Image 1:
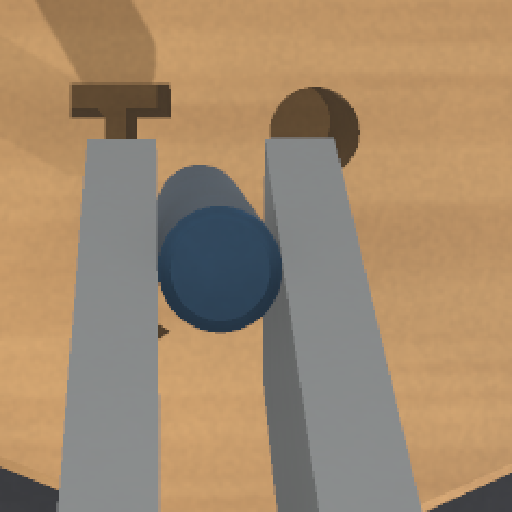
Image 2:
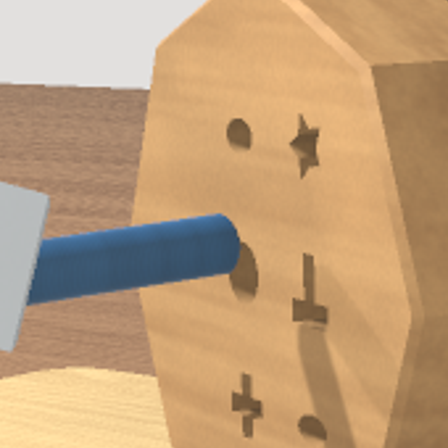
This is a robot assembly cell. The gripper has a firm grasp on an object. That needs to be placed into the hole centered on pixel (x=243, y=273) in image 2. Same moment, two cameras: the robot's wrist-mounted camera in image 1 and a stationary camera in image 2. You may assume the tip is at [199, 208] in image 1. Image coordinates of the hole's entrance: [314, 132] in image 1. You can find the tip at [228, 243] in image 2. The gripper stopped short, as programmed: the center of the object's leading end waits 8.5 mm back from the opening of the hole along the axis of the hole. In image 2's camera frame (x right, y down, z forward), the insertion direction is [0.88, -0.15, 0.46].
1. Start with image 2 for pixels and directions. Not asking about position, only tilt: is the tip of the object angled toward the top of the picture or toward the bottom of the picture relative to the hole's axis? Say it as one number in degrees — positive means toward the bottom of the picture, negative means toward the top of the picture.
-2
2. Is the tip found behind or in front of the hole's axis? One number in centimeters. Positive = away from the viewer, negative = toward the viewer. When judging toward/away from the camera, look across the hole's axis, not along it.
-1.3
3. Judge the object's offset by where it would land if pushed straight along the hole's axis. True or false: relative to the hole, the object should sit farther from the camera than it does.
True
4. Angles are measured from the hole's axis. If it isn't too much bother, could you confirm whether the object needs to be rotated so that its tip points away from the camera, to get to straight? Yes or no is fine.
No
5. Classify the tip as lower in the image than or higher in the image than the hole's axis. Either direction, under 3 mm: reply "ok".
higher
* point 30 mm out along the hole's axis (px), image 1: [369, 155]
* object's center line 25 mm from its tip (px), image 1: [206, 229]
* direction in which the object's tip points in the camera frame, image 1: [0.00, 0.10, 0.99]
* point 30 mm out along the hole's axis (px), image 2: [46, 294]
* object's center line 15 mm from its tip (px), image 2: [130, 257]
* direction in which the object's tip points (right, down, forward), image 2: [0.84, -0.20, 0.50]
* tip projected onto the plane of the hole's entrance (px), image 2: [283, 237]
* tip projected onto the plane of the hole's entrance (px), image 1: [191, 199]
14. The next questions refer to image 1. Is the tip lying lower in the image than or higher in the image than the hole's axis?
lower
